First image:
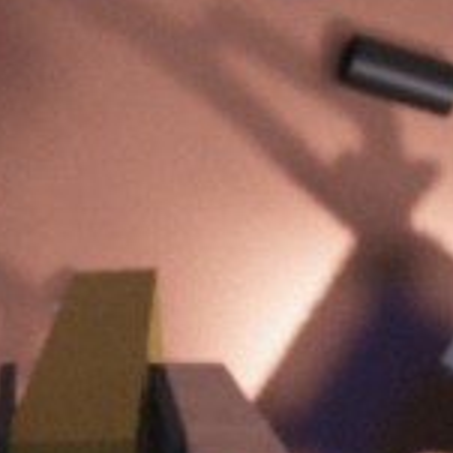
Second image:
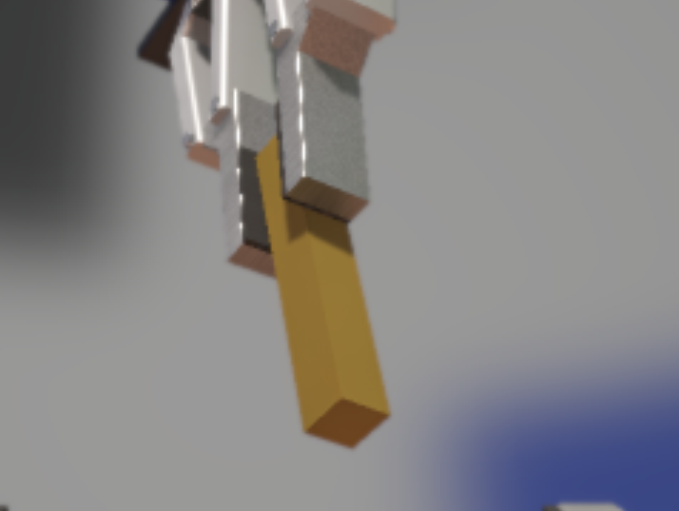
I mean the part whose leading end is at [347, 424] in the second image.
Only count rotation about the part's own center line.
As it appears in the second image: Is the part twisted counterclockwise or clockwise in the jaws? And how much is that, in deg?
4 degrees clockwise
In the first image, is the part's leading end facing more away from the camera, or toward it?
away
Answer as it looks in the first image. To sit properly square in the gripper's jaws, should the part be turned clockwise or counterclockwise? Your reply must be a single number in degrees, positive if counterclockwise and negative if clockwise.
-4
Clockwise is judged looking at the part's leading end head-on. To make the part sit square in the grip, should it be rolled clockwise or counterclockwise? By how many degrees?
4 degrees counterclockwise
